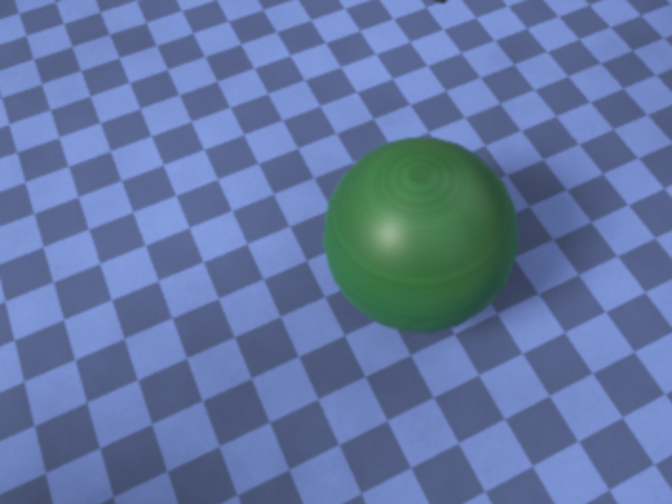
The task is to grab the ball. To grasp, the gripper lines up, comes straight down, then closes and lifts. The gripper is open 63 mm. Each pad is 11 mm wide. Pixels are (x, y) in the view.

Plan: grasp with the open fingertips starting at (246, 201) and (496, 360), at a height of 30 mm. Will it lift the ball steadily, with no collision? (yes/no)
no
